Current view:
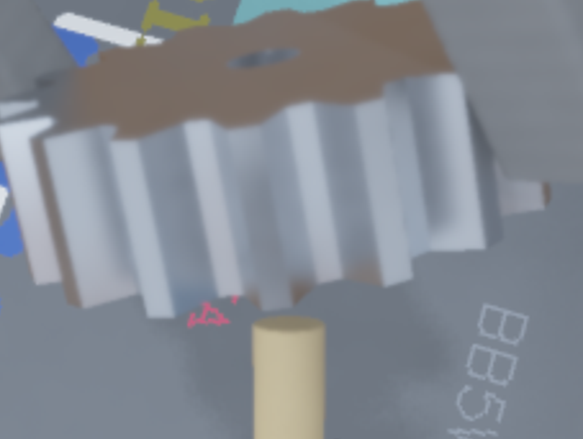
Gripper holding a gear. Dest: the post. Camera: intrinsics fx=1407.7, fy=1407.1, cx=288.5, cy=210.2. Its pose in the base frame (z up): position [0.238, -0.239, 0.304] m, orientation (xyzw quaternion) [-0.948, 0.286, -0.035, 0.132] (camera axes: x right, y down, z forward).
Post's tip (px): [289, 323]
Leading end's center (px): [290, 209]
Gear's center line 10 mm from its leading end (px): [269, 92]
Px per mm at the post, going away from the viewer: 2.8
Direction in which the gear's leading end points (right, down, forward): [0.17, 0.94, 0.30]
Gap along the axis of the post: 8.8 mm
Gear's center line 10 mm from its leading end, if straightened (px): [290, 87]
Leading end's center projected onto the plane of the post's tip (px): [290, 314]
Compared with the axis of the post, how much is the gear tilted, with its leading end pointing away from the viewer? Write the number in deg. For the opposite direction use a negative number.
9
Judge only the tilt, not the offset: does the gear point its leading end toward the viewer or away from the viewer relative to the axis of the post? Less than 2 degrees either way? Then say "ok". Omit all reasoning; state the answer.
Away
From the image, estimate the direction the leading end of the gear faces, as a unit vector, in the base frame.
[-0.31, -0.78, -0.55]
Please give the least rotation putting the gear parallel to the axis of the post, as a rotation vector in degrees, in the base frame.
[-5, 8, -9]
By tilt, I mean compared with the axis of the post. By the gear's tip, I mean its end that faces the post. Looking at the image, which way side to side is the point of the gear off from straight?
Right
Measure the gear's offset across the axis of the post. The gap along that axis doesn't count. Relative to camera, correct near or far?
Near
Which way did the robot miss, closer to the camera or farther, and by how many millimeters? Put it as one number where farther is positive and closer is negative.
+3.5 mm
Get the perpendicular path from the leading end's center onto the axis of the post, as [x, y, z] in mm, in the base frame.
[-0.9, -1.1, 3.2]
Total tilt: 13 degrees
